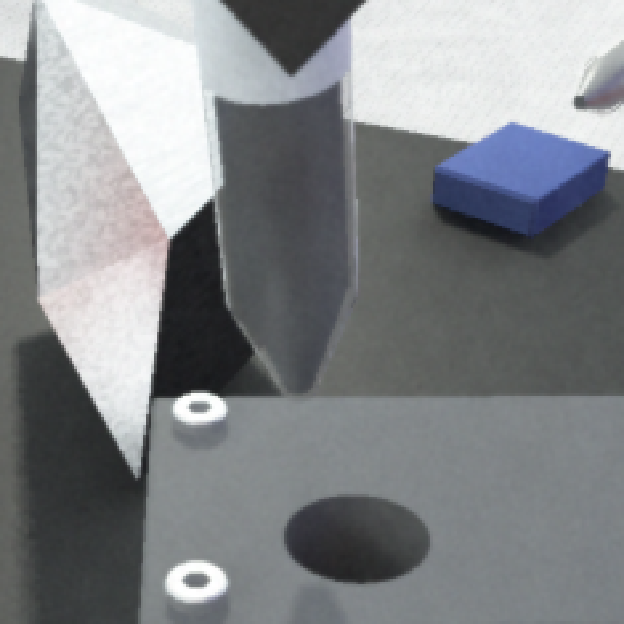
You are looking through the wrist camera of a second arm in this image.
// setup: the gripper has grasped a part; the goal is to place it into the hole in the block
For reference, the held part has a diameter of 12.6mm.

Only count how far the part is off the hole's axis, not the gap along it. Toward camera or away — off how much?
9.2 mm away from the camera.
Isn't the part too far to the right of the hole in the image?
No
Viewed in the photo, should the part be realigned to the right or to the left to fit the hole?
Right
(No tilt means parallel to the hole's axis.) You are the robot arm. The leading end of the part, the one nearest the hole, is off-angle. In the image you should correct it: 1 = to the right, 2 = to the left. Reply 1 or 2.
2
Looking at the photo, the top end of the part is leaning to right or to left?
left
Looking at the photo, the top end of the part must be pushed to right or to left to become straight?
right
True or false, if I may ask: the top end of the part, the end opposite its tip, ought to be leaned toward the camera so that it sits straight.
False
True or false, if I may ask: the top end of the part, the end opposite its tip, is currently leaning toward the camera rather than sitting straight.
True
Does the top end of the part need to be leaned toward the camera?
No
